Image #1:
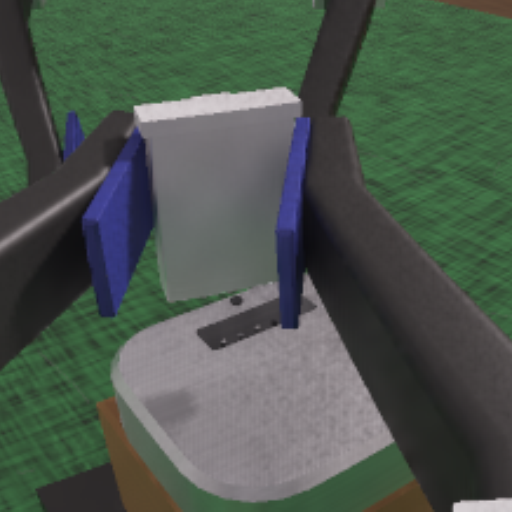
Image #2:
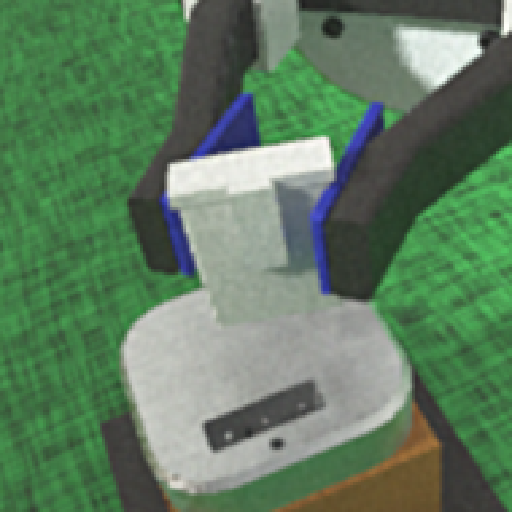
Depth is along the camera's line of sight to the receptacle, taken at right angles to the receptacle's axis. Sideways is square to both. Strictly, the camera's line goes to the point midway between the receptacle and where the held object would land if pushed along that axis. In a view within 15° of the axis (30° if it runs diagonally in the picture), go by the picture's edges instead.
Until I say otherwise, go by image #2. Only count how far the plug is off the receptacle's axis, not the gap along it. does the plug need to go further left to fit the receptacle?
yes
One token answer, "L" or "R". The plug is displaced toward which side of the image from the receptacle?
R
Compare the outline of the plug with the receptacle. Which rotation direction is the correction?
Counterclockwise
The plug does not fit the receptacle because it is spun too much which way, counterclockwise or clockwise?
clockwise
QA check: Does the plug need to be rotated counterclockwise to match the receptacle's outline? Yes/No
Yes
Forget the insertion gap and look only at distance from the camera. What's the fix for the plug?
Move it toward the camera.
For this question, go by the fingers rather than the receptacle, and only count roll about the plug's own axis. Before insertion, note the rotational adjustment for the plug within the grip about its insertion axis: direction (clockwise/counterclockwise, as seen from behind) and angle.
Clockwise, 24°
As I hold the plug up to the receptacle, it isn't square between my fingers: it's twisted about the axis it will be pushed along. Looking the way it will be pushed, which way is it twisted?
Counterclockwise
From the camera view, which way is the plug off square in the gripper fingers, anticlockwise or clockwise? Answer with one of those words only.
anticlockwise
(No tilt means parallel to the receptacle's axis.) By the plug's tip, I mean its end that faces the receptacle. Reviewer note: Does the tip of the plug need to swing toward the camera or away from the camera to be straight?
The tip needs to swing 2° toward the camera.
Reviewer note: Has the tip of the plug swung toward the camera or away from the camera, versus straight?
The tip has swung 2° away from the camera.
